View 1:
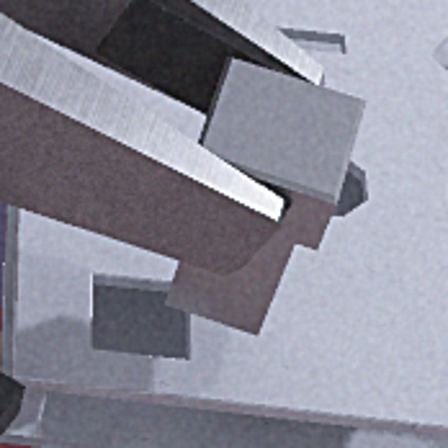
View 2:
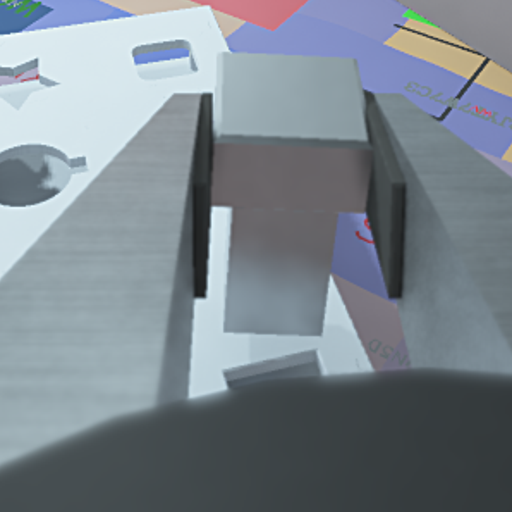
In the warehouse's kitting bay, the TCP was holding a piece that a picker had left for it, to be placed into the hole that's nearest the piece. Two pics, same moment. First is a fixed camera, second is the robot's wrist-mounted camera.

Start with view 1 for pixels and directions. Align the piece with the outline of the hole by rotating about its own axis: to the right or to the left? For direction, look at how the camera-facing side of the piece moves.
Right
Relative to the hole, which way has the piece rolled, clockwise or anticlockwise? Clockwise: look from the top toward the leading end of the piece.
Clockwise
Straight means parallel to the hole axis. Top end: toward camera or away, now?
toward
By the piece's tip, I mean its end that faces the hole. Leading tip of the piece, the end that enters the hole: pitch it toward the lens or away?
Toward the lens
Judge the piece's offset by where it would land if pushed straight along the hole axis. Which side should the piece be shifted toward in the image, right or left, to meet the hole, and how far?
Left, 13.0 mm
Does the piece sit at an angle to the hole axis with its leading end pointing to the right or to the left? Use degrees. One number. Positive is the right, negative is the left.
-1
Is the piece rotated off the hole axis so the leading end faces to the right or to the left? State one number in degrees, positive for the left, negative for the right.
1
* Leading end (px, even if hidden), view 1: [221, 287]
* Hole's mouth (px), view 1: [140, 315]
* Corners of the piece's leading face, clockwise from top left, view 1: [190, 243], [271, 270], [252, 333], [170, 305]
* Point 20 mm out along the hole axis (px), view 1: [159, 248]
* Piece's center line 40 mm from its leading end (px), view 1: [270, 154]
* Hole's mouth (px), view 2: [285, 401]
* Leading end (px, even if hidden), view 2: [270, 300]
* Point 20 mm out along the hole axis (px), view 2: [287, 326]
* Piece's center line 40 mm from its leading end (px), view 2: [287, 132]
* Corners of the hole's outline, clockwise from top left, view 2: [224, 371], [316, 350], [349, 433], [250, 458]
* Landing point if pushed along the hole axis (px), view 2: [269, 343]
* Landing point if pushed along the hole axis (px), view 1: [208, 327]
